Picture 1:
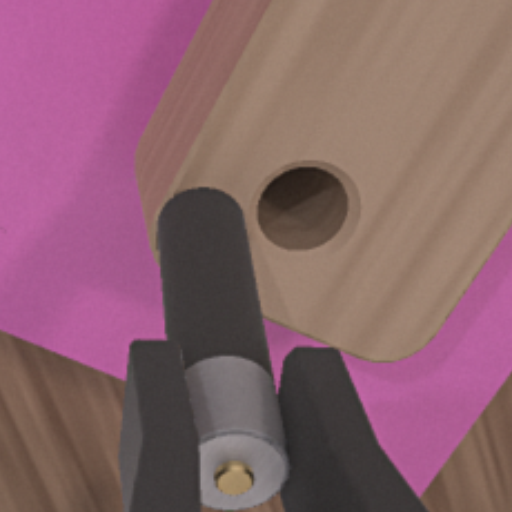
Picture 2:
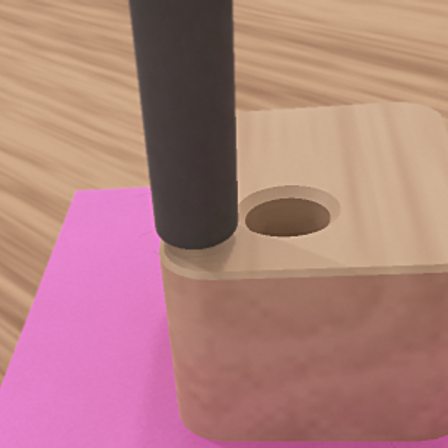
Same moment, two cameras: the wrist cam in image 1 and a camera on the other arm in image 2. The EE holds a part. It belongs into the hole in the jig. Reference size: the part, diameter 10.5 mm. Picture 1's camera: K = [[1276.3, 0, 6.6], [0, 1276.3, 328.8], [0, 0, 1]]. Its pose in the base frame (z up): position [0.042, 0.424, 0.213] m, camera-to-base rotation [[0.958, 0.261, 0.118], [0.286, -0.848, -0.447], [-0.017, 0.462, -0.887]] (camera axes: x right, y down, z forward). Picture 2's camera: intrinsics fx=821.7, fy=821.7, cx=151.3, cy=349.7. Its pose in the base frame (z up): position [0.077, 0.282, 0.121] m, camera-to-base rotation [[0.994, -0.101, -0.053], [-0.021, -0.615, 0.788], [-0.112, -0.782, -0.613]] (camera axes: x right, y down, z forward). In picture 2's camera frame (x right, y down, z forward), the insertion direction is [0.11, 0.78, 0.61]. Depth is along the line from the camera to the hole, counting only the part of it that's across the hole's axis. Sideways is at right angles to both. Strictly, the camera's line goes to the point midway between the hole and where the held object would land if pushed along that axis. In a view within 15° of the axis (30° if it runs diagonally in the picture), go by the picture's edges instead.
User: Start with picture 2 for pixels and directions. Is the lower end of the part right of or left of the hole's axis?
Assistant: Left
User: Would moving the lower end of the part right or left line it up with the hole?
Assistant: Right
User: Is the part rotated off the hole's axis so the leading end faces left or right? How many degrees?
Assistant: 1 degree left
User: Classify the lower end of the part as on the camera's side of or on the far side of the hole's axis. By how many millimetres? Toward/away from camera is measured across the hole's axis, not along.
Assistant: 5.3 mm to the camera's side
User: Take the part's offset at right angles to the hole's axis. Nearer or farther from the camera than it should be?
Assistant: nearer
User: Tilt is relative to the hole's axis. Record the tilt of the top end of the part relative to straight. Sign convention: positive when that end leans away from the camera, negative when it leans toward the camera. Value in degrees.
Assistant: -9°
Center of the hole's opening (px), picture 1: (304, 213)
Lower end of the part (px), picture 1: (200, 223)
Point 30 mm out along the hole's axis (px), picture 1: (360, 326)
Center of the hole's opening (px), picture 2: (287, 209)
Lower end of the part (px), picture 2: (196, 224)
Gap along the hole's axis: 1.7 mm
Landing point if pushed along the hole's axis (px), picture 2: (197, 236)
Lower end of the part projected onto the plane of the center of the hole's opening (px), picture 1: (198, 217)
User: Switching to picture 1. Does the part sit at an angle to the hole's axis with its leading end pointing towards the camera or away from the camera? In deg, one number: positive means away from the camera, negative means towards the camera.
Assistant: -7
